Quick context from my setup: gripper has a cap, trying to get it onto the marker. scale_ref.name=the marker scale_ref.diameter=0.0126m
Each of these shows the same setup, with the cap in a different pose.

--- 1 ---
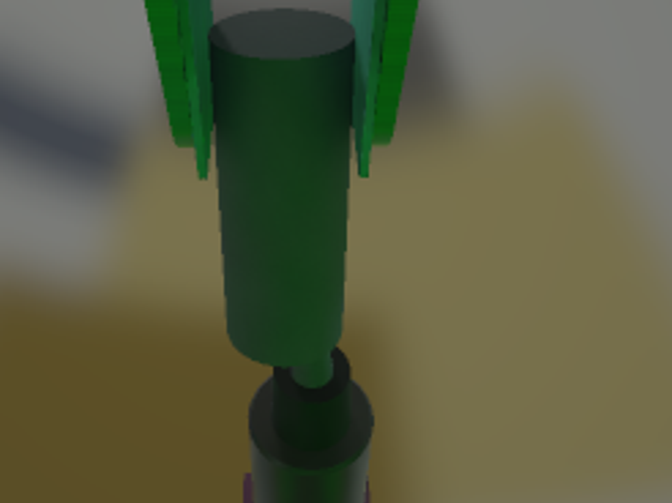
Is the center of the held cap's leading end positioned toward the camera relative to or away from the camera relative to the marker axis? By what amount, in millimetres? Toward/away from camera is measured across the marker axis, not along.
toward, 1.6 mm
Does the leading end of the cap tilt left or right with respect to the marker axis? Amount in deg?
right, 0.3°

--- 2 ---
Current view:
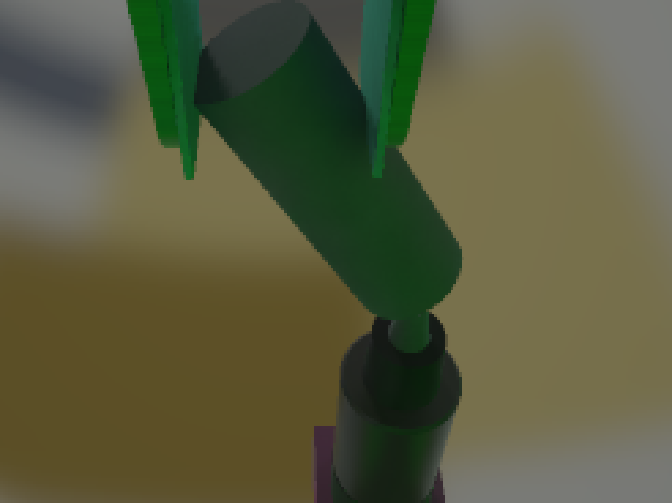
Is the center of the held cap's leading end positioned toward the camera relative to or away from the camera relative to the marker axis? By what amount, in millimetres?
toward, 0.6 mm
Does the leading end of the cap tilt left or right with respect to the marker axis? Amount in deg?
right, 29.6°

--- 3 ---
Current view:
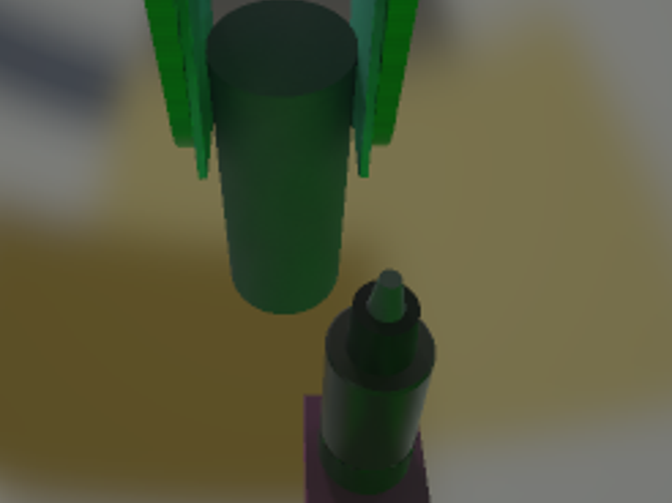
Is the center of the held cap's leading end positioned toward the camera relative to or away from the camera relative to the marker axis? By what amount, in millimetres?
toward, 7.4 mm
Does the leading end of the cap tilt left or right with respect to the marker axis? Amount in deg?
left, 0.5°

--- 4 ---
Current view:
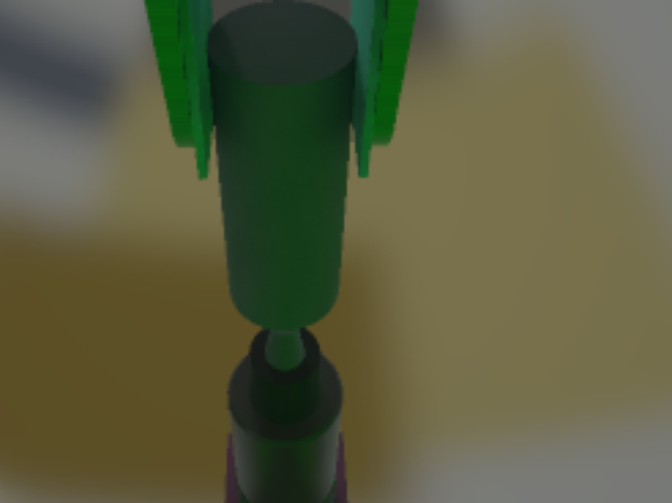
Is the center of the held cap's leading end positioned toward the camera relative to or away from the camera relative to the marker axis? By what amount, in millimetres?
0.0 mm
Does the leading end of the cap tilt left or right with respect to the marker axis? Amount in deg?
0.0°

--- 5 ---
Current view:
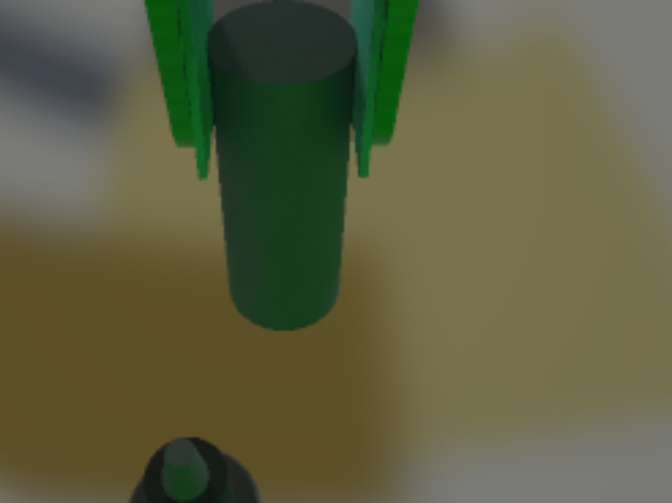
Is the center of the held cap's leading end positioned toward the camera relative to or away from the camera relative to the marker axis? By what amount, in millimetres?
away, 19.1 mm
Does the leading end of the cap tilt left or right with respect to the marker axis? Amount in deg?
0.0°

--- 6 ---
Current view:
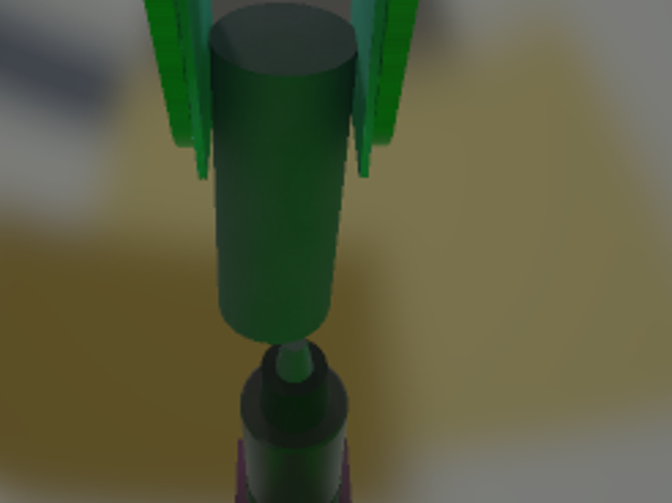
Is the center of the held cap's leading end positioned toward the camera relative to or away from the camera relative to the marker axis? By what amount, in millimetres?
toward, 5.4 mm
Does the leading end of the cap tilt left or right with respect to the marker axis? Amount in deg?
left, 2.3°

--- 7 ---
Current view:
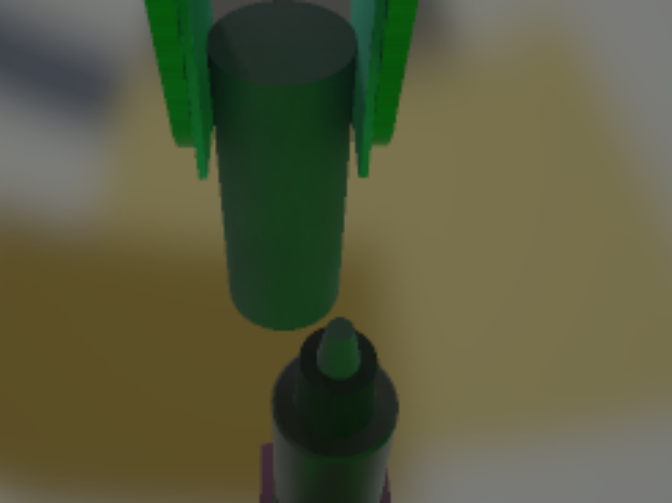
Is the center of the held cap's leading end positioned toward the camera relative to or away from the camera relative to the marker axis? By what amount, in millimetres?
away, 6.4 mm
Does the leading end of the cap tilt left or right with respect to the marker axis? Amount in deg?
0.0°

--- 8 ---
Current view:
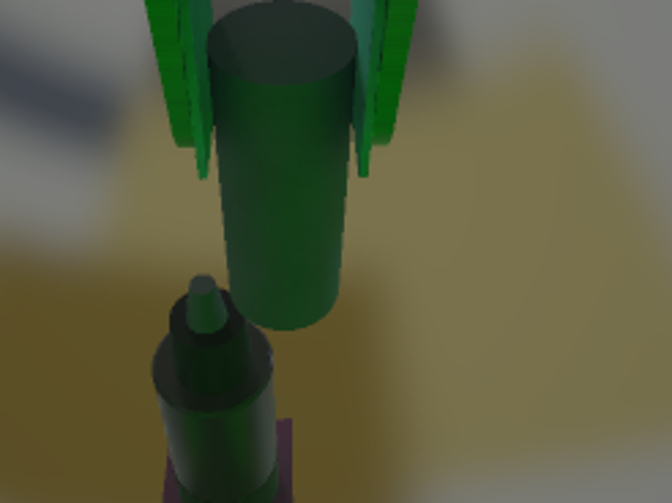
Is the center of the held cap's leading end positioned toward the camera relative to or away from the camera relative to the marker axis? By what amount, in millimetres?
toward, 1.9 mm
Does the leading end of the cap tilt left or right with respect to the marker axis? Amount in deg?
left, 0.1°
